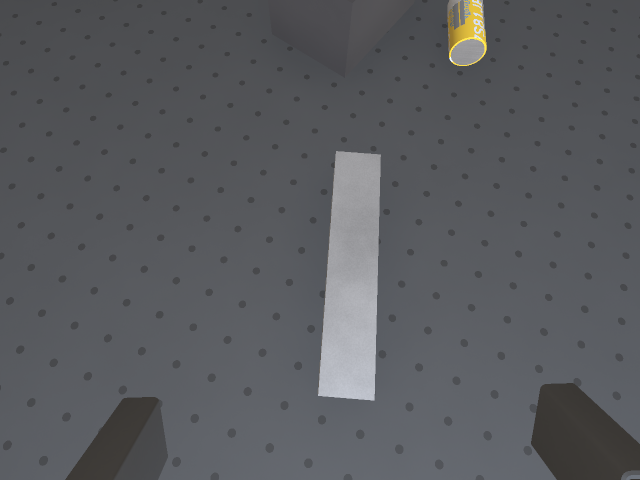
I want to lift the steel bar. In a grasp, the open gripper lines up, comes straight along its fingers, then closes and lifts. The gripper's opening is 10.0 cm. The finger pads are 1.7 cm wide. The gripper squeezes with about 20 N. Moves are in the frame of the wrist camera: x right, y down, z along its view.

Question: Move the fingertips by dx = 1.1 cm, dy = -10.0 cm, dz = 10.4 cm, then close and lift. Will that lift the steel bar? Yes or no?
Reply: No

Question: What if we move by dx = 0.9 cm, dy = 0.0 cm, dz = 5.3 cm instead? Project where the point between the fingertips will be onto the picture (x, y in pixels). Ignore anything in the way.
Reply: [361, 358]

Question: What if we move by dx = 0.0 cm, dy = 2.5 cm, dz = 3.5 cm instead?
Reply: [343, 442]

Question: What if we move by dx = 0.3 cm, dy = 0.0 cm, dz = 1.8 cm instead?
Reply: [357, 394]
